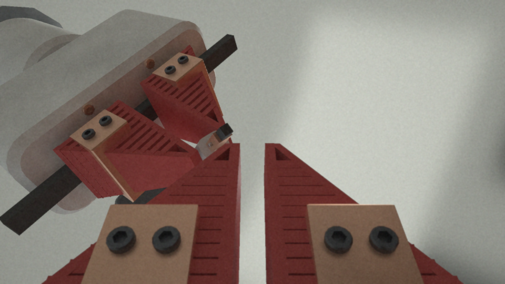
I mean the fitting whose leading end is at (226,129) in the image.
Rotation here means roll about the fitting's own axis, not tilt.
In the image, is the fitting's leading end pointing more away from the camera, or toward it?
Toward

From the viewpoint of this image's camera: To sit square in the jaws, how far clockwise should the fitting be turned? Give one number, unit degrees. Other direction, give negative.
-12
